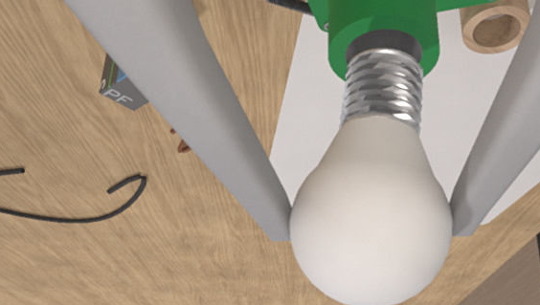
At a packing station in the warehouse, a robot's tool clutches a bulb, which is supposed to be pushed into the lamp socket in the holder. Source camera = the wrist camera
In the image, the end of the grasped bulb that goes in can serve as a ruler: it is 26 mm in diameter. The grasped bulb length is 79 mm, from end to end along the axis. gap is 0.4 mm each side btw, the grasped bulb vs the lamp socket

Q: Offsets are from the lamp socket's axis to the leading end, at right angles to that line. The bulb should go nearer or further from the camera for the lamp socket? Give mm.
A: Further, 6.0 mm.
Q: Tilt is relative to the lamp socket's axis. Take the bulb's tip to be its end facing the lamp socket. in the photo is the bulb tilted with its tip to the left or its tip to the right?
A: right
